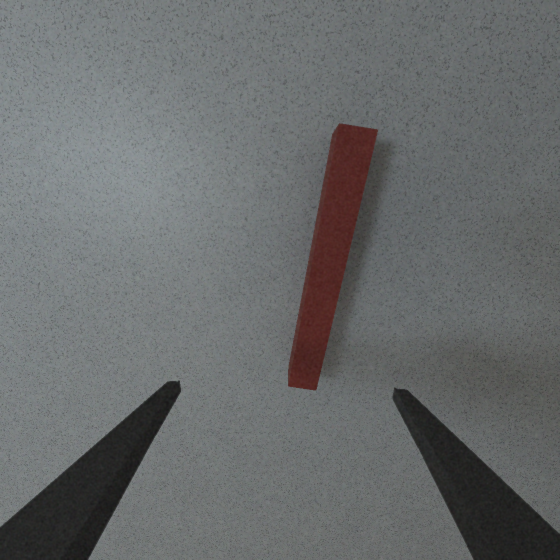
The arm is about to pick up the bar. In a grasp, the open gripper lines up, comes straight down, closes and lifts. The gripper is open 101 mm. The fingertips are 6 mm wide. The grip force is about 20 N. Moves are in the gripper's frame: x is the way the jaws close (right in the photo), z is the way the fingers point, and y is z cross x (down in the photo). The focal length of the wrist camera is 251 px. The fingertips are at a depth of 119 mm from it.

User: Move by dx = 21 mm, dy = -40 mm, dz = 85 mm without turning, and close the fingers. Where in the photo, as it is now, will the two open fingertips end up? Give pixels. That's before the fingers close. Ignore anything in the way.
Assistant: (248, 263) and (384, 266)

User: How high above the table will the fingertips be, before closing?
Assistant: 3 mm

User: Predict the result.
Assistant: It's held firmly, and lifts cleanly.

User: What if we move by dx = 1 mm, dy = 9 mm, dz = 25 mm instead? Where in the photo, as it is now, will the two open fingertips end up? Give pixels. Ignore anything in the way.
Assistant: (202, 369) and (376, 374)

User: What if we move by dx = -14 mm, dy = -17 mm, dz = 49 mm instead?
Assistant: (188, 310) and (345, 314)

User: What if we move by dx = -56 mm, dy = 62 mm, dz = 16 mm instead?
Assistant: (113, 446) and (274, 453)

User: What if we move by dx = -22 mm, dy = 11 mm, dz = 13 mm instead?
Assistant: (153, 385) and (339, 391)

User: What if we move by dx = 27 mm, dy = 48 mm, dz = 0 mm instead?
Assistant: (240, 461) and (432, 469)

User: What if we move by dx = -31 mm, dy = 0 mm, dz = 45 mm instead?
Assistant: (162, 335) and (316, 340)

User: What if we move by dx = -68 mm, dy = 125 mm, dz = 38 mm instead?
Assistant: (133, 479) and (261, 485)

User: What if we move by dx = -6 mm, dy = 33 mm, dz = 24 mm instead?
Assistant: (192, 402) and (358, 409)
